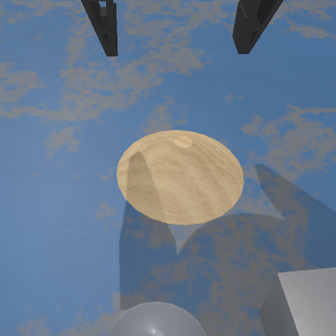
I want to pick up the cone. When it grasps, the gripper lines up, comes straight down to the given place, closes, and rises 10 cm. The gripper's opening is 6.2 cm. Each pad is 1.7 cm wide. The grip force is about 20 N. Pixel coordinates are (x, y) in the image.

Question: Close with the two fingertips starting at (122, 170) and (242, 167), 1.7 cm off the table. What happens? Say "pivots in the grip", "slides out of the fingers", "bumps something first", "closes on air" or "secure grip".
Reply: slides out of the fingers
